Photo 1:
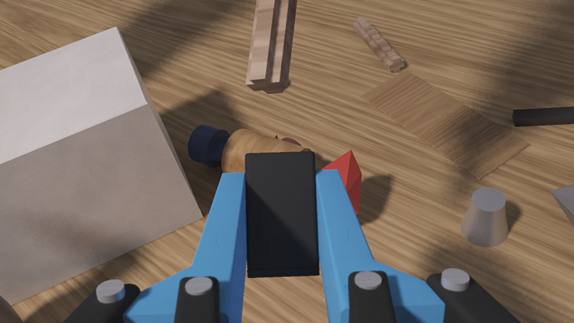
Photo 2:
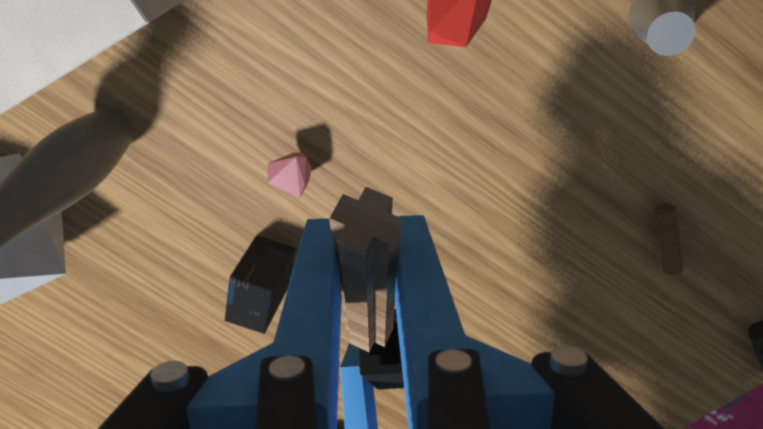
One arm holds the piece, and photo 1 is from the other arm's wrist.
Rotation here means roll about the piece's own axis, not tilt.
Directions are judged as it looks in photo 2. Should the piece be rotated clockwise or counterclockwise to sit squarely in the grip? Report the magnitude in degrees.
27° counterclockwise
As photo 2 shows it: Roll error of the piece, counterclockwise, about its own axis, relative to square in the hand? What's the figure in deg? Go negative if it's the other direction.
-27
